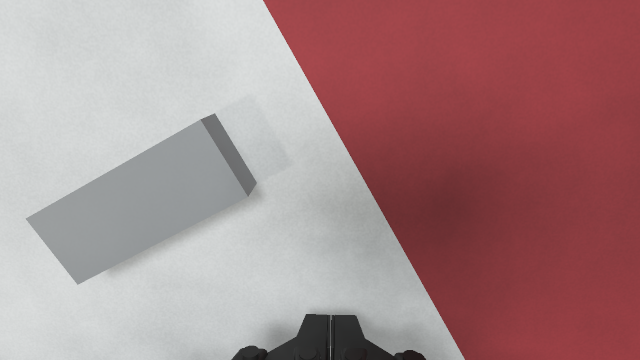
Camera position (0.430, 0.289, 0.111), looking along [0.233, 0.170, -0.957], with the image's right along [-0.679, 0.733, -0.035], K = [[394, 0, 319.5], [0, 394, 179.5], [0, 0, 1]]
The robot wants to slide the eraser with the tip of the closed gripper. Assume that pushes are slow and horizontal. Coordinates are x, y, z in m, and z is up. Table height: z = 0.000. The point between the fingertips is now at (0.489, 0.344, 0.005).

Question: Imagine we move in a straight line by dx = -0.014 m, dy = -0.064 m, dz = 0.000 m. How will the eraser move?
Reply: It slides, and turns counterclockwise by about 35° (seen from above).
